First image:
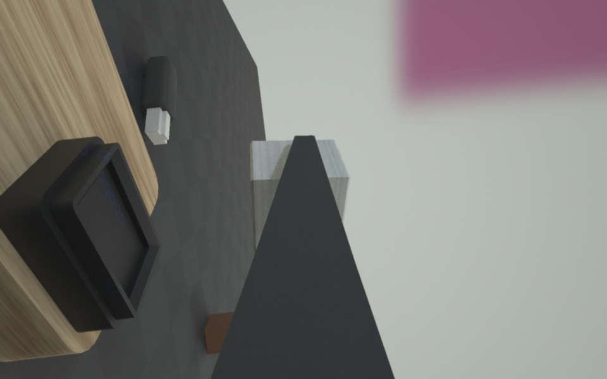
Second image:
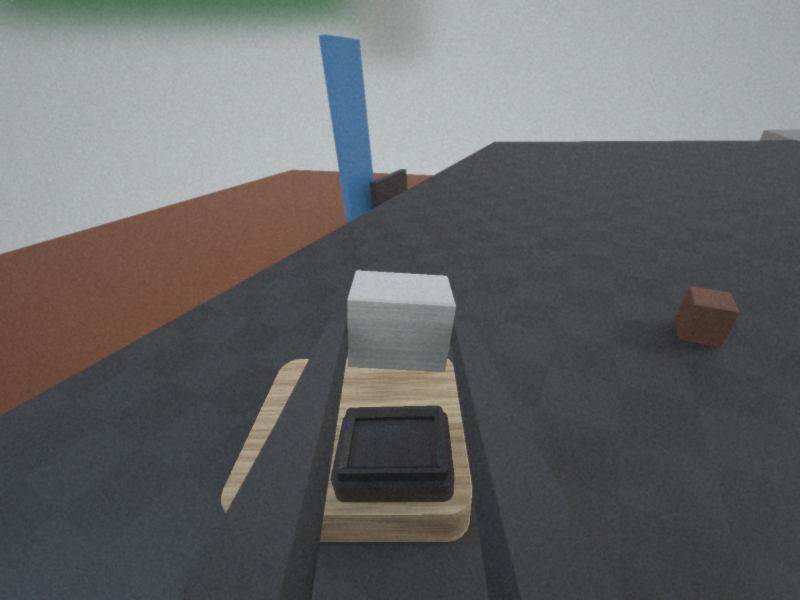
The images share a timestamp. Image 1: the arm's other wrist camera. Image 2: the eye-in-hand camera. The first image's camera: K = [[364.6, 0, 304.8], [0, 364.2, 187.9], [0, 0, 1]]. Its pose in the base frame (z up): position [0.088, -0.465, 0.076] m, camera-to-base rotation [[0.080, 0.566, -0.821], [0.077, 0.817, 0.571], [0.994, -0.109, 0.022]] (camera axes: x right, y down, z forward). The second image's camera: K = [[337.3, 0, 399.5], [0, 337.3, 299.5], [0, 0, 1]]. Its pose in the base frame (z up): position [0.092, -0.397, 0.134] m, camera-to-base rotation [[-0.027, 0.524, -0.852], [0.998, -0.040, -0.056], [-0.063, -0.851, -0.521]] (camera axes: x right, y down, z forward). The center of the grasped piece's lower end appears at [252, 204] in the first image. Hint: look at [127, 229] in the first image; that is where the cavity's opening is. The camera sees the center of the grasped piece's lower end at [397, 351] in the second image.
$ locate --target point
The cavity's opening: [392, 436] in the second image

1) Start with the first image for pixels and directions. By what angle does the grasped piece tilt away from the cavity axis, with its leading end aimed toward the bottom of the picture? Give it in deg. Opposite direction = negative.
-4
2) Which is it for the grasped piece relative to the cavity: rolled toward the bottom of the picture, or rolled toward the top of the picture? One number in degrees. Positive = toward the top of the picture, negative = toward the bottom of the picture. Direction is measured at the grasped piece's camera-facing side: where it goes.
-1
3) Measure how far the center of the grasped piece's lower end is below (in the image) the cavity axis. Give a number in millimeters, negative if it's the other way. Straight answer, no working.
-3.1
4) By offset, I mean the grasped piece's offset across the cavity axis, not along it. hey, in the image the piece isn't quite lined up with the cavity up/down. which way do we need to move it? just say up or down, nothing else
down
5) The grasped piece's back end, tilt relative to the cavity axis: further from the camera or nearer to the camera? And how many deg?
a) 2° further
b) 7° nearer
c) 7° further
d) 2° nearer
c
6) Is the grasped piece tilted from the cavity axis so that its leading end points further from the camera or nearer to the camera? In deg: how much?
7° nearer
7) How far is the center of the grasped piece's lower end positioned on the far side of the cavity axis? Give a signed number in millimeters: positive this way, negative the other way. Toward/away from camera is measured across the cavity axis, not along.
+9.5
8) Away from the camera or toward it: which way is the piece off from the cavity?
away
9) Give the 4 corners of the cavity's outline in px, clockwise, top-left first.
[118, 158], [155, 246], [135, 300], [85, 206]
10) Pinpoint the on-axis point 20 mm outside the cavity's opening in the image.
[207, 221]
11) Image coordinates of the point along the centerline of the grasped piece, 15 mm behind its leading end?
[305, 202]
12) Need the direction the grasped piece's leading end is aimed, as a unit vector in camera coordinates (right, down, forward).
[-0.99, 0.04, -0.14]
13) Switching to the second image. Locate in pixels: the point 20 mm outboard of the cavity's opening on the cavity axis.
[387, 396]
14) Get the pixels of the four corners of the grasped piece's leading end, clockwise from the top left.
[357, 333], [437, 338], [442, 372], [350, 367]
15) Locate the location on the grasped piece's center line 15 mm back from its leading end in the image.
[400, 312]
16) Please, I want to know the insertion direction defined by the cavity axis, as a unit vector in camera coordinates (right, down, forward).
[0.06, 0.85, 0.52]
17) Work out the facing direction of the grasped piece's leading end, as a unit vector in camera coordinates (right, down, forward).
[-0.06, 0.88, 0.48]
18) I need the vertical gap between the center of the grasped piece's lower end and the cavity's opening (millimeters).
30.2
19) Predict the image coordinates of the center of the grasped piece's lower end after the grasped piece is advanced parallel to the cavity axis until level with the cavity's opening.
[402, 414]
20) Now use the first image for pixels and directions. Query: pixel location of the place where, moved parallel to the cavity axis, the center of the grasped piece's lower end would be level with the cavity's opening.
[142, 216]
